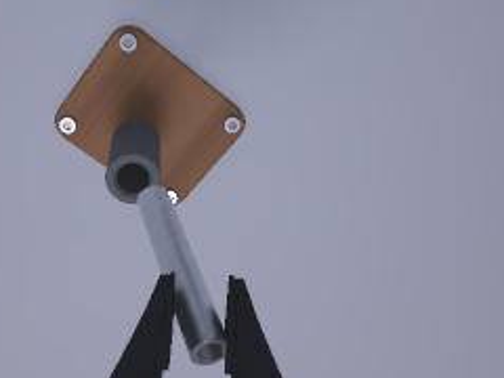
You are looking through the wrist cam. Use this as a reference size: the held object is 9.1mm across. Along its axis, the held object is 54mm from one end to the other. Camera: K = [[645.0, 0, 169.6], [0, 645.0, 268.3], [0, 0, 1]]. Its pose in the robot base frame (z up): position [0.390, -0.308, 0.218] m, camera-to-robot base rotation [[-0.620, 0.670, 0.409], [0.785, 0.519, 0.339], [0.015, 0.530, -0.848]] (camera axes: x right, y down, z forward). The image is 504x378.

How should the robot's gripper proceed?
Tilt the held object's rear end 14 degrees to the left and 12 degrees nearer to the camera, pivoting on its leading end. Shift the held object 0.62 cm to the left and 0.61 cm further from the camera. Then slide it straight in.
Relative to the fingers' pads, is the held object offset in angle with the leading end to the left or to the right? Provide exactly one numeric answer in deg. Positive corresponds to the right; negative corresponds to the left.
-18
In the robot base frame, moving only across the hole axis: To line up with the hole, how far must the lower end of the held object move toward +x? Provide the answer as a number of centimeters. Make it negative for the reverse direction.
0.86
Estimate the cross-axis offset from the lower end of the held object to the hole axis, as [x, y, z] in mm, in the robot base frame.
[8.6, -1.6, 0.0]
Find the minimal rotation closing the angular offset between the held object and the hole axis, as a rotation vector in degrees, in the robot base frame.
[19, -2, 0]
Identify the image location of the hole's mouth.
x=132, y=179
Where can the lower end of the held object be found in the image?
x=153, y=199
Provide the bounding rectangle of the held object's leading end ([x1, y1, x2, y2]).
[137, 185, 169, 212]
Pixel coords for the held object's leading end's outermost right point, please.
x=169, y=197
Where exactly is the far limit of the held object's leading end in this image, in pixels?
x=151, y=212
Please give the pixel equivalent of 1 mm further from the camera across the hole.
3.0
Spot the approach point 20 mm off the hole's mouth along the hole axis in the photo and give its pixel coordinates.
x=130, y=208
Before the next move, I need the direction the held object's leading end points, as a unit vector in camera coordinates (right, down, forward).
[-0.25, -0.69, 0.68]
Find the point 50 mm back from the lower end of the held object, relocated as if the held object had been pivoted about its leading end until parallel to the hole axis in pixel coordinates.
x=151, y=305
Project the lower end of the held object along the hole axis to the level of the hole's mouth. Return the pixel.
x=153, y=162
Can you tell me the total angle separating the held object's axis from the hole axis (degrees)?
19 degrees
